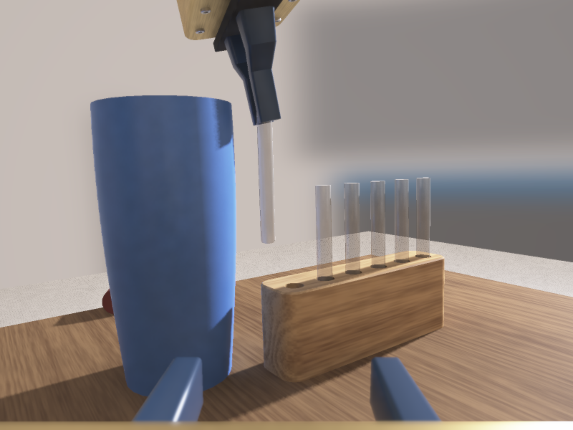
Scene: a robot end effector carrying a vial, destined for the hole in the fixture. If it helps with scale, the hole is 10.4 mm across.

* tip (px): (268, 241)
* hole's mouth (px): (294, 285)
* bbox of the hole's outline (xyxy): [284, 282, 304, 288]
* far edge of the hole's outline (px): (293, 282)
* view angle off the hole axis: 74°
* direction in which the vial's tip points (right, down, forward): [0.02, 0.97, 0.25]
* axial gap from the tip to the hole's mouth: 18.7 mm
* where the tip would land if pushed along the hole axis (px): (269, 273)
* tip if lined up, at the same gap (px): (293, 250)

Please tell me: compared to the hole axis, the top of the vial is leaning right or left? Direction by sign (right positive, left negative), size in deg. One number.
1

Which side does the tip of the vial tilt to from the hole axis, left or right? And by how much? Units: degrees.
left, 1°

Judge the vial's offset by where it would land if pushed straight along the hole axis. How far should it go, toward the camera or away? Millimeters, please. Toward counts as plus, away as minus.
+28.4 mm

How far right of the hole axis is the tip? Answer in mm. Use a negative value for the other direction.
-13.5

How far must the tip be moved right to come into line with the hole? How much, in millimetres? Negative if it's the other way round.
13.5

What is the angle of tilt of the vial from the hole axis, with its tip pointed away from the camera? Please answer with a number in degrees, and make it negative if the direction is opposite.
8

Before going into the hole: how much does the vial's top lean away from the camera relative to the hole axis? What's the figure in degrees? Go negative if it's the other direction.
-8
